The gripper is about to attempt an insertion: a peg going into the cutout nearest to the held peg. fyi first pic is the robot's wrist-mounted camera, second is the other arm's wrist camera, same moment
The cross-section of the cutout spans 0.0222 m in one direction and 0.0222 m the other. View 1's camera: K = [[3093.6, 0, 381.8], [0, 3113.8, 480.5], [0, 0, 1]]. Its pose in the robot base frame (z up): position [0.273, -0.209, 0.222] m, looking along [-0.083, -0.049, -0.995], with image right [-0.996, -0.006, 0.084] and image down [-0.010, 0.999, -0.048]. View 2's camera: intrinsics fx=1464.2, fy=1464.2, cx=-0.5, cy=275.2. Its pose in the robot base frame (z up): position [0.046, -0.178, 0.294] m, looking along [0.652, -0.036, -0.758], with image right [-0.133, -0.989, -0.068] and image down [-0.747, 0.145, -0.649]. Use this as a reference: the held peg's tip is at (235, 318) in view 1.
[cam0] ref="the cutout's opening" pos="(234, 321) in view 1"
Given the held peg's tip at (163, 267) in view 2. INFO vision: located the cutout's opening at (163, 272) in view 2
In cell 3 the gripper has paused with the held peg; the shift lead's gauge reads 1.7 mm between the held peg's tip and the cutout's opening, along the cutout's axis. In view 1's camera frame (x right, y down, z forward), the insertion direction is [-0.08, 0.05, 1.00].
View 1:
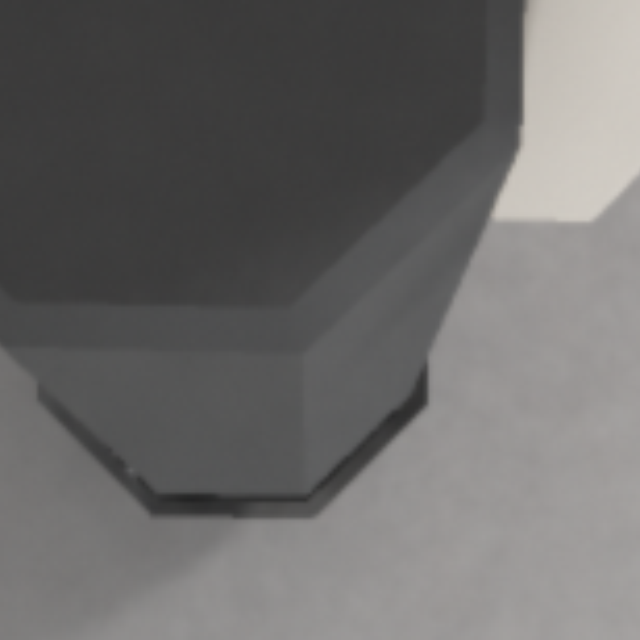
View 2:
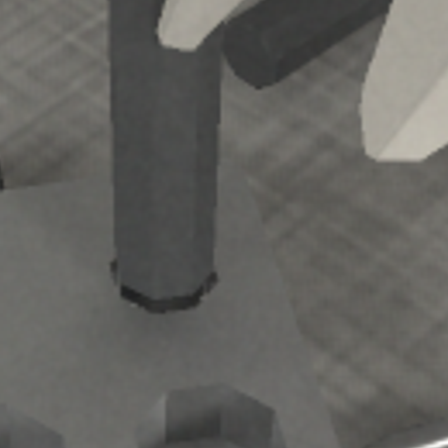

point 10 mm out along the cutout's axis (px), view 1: (241, 304)
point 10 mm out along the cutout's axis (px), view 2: (164, 243)
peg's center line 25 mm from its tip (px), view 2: (164, 189)
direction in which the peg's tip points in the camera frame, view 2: [0.08, 0.69, 0.72]
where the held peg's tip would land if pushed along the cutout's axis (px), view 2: (163, 272)
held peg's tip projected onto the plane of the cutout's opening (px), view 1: (234, 321)

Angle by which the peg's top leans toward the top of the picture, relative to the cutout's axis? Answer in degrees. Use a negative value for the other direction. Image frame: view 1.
0

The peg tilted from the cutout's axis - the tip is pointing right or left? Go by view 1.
right

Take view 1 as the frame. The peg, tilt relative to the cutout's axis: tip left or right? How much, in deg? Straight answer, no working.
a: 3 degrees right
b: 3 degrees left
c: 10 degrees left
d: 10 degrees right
a

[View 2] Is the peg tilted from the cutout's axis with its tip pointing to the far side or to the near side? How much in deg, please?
3 degrees to the near side

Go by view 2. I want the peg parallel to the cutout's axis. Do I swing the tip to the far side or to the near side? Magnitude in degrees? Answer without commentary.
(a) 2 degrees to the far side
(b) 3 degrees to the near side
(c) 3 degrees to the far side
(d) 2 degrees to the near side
c
